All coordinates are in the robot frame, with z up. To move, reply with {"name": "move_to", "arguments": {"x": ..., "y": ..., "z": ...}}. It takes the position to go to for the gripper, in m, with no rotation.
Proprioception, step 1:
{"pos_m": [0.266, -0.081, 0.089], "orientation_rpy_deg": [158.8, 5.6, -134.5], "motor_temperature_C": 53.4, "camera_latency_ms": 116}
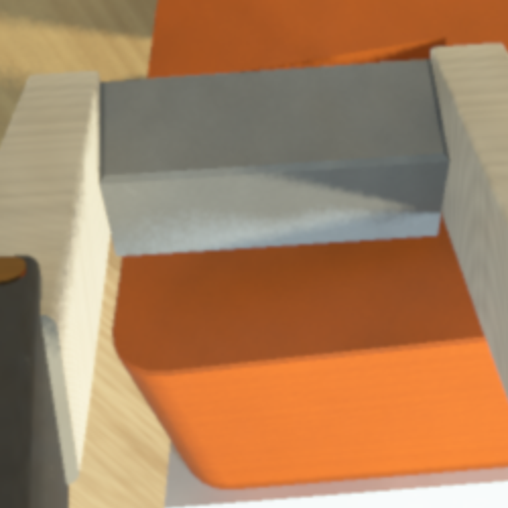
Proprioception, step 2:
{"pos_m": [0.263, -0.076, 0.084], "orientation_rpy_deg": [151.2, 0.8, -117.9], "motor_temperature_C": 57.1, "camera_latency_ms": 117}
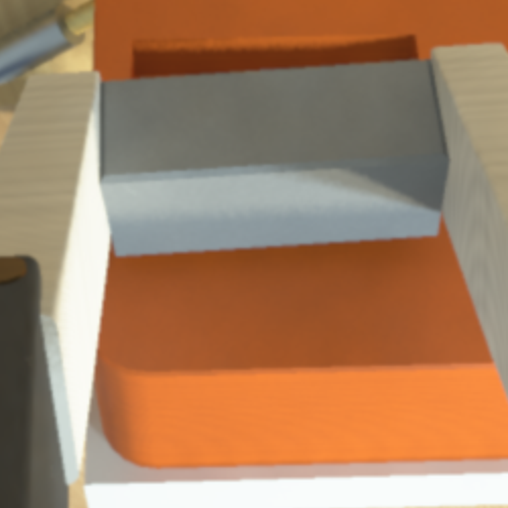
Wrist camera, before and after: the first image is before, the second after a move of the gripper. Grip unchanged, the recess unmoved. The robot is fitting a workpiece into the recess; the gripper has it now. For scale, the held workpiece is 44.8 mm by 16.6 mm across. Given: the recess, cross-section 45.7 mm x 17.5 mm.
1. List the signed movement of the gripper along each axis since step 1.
[-0.003, 0.005, -0.005]
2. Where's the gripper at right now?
[0.263, -0.076, 0.084]
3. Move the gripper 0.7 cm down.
{"name": "move_to", "arguments": {"x": 0.263, "y": -0.076, "z": 0.077}}
